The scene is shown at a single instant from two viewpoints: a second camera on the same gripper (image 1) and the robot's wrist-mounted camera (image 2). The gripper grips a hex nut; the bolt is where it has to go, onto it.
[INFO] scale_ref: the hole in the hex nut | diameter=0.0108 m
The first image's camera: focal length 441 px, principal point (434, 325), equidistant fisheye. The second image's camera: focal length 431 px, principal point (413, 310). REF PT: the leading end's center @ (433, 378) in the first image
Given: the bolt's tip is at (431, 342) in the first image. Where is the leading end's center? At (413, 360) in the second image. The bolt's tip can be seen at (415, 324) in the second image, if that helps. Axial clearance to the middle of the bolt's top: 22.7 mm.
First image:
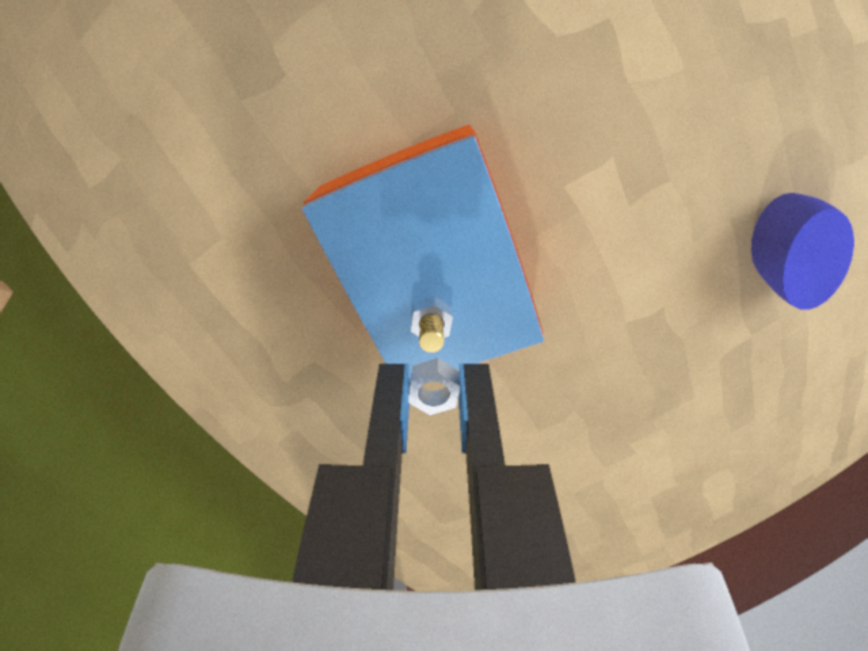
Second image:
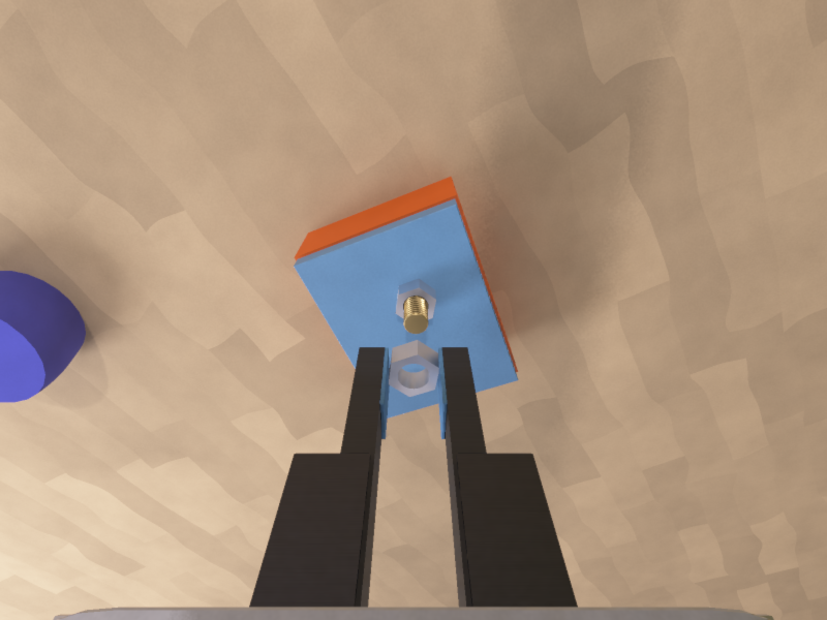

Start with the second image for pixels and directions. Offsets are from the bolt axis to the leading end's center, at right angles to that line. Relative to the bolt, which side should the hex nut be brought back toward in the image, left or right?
Right
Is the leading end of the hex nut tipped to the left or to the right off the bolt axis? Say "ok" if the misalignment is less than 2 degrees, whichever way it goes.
ok
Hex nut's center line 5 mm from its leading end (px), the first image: (433, 387)
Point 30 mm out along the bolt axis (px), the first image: (431, 392)
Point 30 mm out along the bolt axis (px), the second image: (416, 373)
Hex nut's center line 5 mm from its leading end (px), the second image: (413, 369)
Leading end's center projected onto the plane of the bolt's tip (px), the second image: (413, 324)
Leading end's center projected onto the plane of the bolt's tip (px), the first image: (433, 342)
